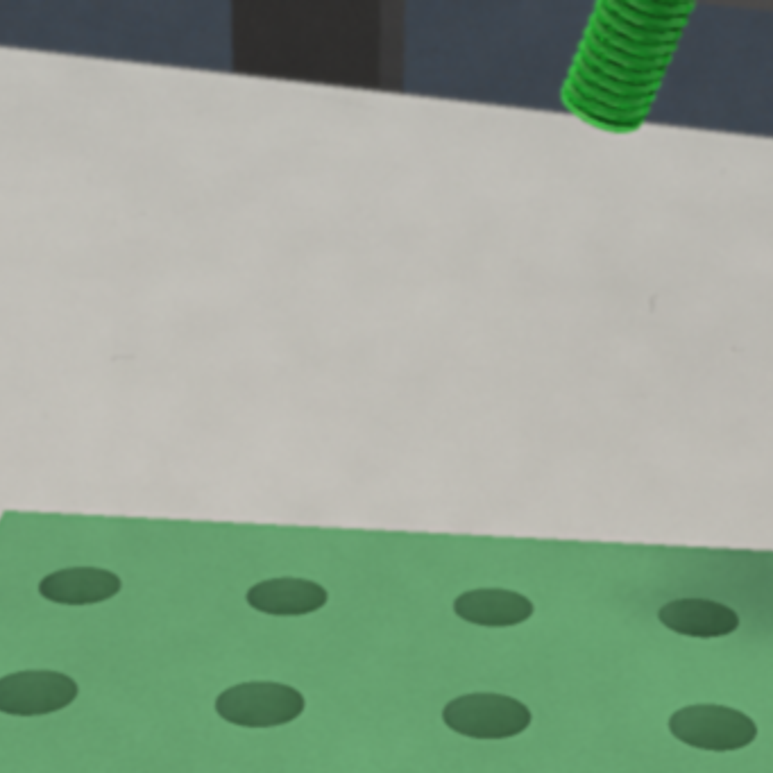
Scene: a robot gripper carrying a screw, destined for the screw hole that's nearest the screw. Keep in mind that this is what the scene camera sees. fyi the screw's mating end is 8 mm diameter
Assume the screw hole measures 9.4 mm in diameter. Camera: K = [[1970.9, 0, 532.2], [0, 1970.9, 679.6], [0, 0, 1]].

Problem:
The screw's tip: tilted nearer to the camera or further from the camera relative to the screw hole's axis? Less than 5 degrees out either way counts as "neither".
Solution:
Further
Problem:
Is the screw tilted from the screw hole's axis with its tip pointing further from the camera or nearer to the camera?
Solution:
Further
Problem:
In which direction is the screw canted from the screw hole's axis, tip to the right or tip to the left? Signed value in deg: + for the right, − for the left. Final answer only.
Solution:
-16.9
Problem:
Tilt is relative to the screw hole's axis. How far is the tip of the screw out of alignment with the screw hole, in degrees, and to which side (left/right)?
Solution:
16.9 degrees, left
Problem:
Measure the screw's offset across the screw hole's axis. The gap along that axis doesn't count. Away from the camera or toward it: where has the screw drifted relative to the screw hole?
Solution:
Away from it
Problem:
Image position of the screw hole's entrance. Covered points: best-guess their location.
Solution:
(486, 715)
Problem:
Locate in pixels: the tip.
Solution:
(601, 109)
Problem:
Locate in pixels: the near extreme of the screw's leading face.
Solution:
(597, 129)
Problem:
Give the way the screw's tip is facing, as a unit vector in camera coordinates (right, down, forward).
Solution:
[-0.33, 0.67, 0.67]
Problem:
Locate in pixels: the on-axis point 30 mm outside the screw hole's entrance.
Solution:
(499, 452)
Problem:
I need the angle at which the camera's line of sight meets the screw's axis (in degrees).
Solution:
63.5 degrees
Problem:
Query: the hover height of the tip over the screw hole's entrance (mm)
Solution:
63.2 mm
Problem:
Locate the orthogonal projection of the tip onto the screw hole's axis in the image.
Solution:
(516, 106)
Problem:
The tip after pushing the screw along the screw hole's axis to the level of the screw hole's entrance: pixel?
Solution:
(558, 716)
